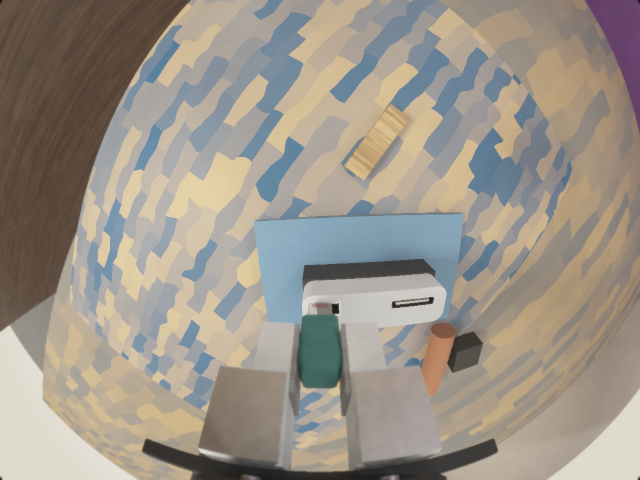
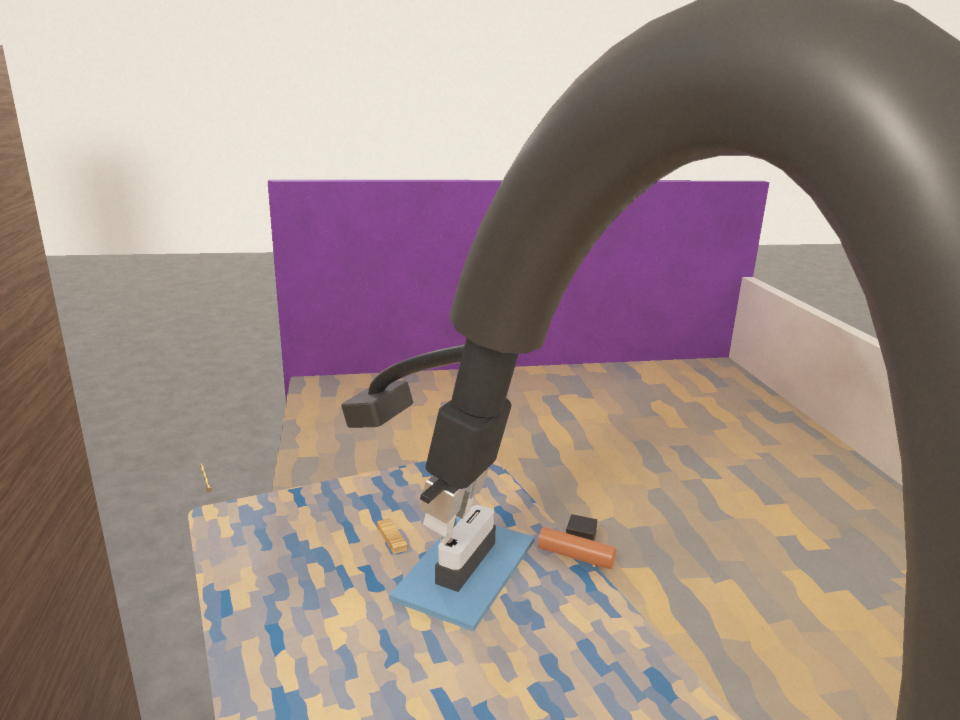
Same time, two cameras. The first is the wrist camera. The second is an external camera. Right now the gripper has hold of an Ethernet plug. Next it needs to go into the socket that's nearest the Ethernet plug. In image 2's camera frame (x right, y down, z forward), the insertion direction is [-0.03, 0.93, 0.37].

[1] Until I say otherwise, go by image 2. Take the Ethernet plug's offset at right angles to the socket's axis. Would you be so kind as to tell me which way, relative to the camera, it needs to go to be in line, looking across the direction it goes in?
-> Away from the camera

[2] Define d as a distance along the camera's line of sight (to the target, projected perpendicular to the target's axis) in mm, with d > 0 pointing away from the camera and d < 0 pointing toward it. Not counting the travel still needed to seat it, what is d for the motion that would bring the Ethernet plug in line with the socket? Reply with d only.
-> 2.2

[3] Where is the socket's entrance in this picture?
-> (451, 542)

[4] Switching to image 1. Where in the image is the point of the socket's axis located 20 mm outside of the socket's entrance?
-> (329, 332)

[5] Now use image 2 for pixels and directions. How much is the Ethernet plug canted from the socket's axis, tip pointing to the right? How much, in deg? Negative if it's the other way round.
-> 0

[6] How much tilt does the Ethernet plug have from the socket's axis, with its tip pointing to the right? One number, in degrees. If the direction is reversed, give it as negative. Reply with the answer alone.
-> 0

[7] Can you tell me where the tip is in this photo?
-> (446, 540)

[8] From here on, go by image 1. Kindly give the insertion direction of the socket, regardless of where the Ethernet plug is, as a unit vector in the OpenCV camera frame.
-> [0.00, -0.29, 0.96]

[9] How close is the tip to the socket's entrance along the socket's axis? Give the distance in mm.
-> 4.2 mm

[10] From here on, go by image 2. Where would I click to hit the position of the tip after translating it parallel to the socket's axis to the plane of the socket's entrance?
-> (446, 543)

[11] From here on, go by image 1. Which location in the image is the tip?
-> (319, 308)

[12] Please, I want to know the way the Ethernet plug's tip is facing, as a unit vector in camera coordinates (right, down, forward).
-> [0.00, -0.29, 0.96]

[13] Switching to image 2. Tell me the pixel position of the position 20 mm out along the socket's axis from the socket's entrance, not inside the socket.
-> (451, 524)

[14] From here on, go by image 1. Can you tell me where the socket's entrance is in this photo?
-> (328, 309)

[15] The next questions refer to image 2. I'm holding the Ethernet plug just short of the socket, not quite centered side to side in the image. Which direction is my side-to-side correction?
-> Rightward.

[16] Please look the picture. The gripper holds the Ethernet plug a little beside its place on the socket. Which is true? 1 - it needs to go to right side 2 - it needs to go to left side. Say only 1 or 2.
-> 1

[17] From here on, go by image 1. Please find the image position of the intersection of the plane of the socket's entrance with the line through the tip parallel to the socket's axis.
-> (319, 304)

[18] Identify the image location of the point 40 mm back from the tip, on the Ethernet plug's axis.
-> (319, 364)
